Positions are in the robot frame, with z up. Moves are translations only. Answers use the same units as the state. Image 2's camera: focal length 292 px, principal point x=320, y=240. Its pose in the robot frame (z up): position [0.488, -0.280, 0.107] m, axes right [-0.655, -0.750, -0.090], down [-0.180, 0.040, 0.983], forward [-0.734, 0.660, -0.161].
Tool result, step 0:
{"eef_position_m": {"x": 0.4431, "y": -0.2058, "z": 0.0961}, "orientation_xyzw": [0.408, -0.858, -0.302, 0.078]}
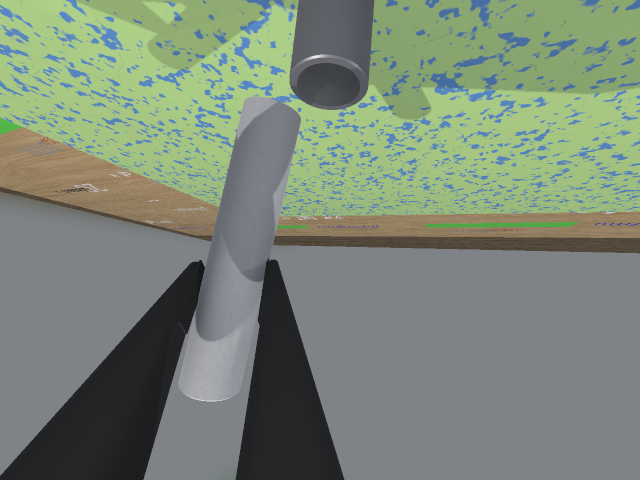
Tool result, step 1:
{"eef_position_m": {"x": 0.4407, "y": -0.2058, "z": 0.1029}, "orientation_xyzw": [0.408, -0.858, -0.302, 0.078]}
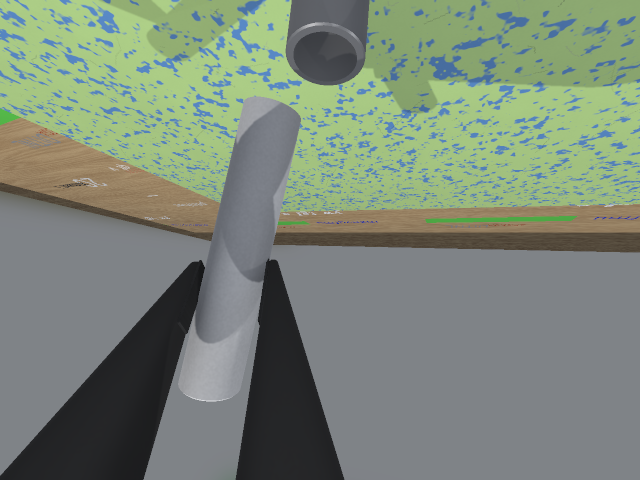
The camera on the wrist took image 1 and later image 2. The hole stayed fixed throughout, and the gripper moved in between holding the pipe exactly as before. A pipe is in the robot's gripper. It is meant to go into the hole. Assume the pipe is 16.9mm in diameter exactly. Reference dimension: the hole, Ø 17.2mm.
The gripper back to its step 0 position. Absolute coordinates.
{"x": 0.4431, "y": -0.2058, "z": 0.0961}

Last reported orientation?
[0.408, -0.858, -0.302, 0.078]
